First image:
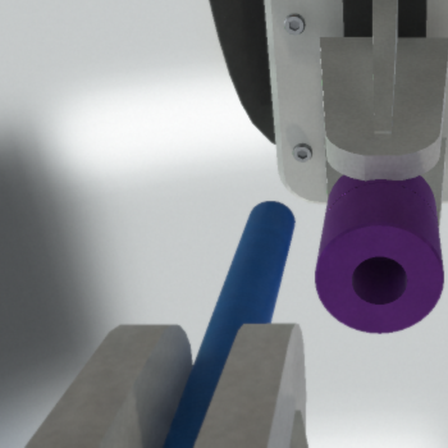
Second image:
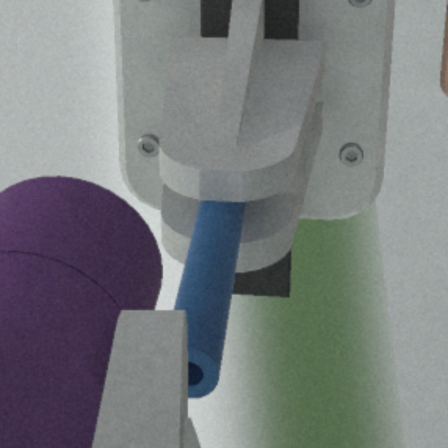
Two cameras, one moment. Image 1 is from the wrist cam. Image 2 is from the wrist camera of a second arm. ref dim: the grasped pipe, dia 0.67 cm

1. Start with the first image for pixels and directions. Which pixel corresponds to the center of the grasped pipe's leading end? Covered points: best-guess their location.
(272, 221)
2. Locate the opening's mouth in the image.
(379, 280)
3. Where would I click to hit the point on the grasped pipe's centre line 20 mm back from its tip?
(247, 299)
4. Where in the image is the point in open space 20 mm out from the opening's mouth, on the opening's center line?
(377, 363)
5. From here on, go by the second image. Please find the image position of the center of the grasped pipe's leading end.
(188, 374)
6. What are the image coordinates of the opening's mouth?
(66, 262)
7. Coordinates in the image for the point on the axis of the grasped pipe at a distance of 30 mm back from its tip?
(217, 233)
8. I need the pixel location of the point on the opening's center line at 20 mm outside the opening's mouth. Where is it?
(107, 173)
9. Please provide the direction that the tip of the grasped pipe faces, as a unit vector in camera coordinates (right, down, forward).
[-0.10, 0.35, -0.93]
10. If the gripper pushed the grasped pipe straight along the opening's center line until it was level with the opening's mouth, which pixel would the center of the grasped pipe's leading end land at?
(185, 393)
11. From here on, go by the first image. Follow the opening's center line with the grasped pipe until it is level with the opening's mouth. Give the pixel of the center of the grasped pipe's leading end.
(275, 211)
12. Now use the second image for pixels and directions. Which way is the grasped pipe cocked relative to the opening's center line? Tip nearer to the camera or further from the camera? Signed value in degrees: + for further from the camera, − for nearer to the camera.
0
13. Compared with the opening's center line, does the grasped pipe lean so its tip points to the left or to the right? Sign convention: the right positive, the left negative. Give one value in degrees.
0
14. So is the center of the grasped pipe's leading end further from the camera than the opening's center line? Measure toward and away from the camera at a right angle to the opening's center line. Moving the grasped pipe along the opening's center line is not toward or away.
yes
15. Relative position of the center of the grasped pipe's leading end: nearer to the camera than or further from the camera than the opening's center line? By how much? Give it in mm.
further, 11 mm
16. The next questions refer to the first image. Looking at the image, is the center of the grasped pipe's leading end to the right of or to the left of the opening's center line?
left
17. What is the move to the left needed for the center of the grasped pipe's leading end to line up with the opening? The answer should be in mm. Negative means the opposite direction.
-17
